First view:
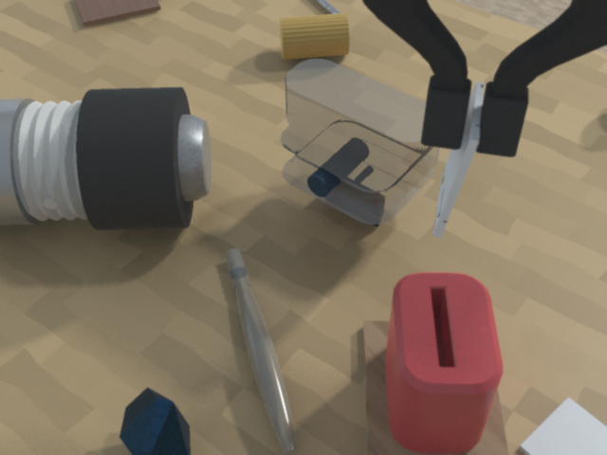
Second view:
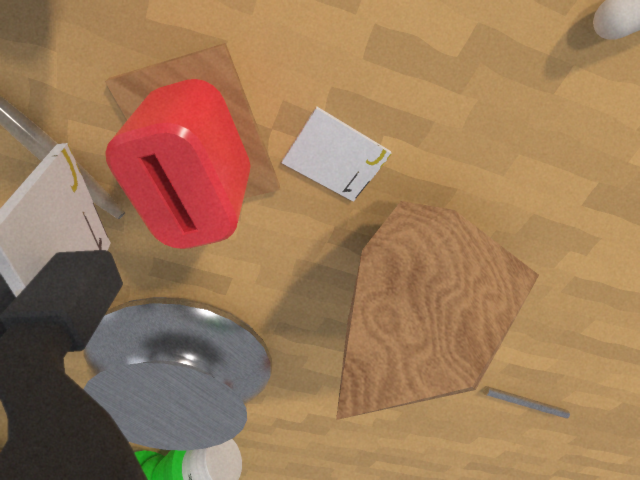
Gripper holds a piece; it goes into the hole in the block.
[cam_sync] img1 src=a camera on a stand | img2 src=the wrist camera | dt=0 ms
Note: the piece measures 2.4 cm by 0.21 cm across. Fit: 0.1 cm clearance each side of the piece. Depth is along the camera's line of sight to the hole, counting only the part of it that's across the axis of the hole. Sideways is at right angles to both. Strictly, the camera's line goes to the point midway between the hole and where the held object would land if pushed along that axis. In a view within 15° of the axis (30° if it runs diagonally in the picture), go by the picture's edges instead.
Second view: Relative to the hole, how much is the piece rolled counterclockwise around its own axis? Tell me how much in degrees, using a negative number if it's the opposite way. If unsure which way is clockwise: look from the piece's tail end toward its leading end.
-12
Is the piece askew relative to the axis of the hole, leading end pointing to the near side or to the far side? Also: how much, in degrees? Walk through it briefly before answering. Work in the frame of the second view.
If it were straight, the piece would be seen about 42° from end-on
It's seen about 34° from end-on
Its tail end leans 42 - 34 = 8° to the near side, so its leading end points to the far side
So: Far side, 8°
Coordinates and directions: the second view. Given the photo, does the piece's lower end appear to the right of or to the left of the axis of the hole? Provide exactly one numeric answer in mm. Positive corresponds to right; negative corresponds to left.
-16.1
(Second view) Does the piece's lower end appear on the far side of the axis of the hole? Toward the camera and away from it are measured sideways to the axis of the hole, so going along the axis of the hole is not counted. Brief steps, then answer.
The second view: leading end at (86, 197), hole at (169, 196)
The first view: leading end at (440, 206), hole at (442, 325)
Let g be the gap along the axis, d the offset away from the second view's camera, and s the offset to the right in the second view
s ≈ -16.1 mm
In the second view it looks 7.3 mm out along the axis: 0.61 g + 0.79 d + 0.08 s = 7.3
In the first view it looks 30.4 mm out along the axis: 0.59 g - 0.64 d - 0.49 s = 30.4
Solving: g = 27.2 mm, d = -10.1 mm
So: No
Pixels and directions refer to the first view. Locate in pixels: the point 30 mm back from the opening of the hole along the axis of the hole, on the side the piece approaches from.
(457, 253)
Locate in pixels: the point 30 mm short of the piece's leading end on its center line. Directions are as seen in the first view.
(475, 116)
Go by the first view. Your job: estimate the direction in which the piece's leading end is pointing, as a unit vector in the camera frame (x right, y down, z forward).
[-0.14, 0.69, 0.71]
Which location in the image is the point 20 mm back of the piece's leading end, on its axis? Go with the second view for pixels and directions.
(52, 253)
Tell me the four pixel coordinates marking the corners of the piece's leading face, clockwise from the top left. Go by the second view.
(57, 143), (68, 142), (110, 242), (101, 243)
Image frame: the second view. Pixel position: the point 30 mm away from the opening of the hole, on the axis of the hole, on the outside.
(135, 268)
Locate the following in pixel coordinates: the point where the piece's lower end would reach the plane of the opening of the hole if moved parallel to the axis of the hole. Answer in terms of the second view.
(129, 139)
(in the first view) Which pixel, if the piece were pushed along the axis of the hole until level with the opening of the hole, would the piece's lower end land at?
(429, 271)
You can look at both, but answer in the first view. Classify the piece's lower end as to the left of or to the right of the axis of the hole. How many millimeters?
Left, 6.2 mm
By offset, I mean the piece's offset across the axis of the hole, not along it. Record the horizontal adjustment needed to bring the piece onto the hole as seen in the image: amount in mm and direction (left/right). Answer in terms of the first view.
6.2 mm right
